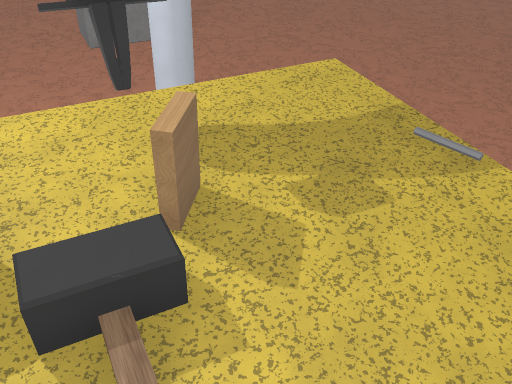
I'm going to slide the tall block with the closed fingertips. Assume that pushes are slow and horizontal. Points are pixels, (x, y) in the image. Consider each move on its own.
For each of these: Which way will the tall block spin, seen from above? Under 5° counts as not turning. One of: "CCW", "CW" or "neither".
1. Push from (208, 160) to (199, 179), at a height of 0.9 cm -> neither
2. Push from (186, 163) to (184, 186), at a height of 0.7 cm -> neither
